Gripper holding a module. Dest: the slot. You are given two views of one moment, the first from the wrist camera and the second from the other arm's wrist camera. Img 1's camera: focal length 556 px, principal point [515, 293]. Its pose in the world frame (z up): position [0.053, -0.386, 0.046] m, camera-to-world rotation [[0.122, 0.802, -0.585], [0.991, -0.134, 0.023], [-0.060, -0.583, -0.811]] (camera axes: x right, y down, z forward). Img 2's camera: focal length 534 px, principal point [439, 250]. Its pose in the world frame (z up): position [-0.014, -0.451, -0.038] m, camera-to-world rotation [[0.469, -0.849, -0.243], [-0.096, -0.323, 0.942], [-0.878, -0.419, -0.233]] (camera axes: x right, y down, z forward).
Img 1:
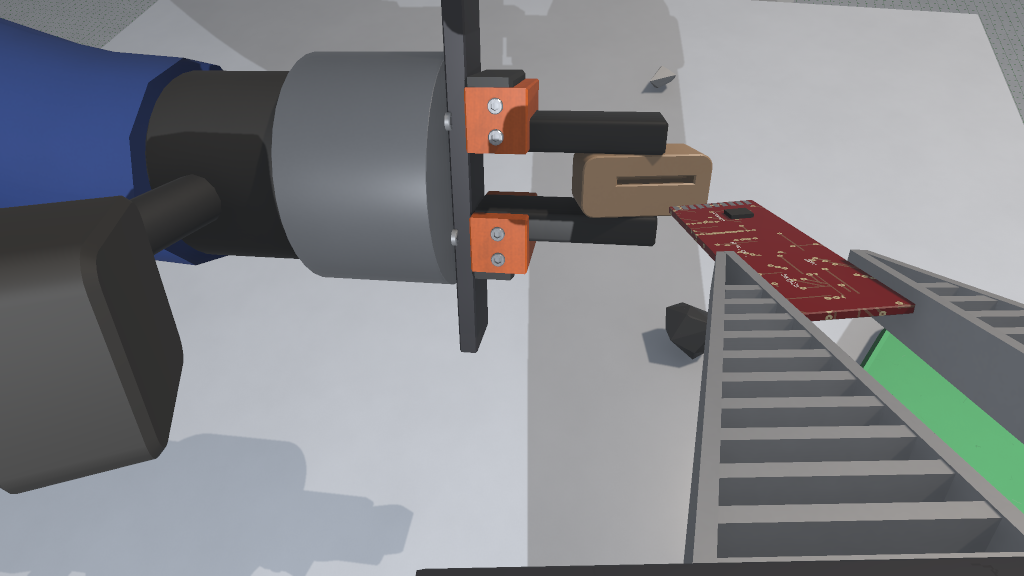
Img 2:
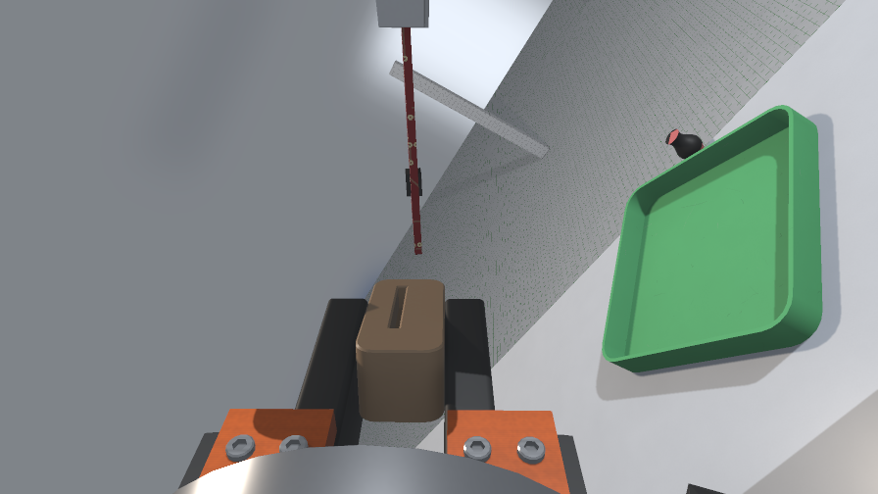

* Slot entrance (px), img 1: [656, 180]
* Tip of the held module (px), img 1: [709, 206]
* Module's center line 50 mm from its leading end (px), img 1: [798, 277]
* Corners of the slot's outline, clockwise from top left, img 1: [617, 178], [694, 176], [693, 183], [617, 185]
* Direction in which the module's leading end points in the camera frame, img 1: [0.00, -0.40, 0.92]
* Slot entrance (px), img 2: [398, 304]
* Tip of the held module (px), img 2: [416, 236]
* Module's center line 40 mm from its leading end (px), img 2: [406, 58]
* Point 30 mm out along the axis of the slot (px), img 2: [395, 173]
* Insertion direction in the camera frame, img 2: [0.00, 0.95, 0.32]
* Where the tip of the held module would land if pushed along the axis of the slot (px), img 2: [417, 286]
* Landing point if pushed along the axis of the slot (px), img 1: [692, 192]
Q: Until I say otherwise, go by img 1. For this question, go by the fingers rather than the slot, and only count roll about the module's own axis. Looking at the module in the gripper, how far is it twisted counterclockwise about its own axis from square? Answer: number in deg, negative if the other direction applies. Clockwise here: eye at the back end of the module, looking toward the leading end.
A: +5
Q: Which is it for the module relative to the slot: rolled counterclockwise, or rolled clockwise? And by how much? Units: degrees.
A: Counterclockwise, 5°
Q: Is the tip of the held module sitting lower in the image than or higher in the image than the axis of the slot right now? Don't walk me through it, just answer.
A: Lower
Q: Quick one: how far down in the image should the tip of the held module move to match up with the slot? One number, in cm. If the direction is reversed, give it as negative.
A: -0.37
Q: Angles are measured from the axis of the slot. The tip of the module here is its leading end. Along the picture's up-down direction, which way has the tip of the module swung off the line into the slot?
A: Downward
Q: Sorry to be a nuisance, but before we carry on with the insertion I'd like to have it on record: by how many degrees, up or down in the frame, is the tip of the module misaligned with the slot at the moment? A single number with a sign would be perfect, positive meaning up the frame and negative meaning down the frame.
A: -2°
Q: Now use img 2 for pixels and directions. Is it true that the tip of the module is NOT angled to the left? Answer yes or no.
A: yes
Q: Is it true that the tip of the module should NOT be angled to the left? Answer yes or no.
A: no
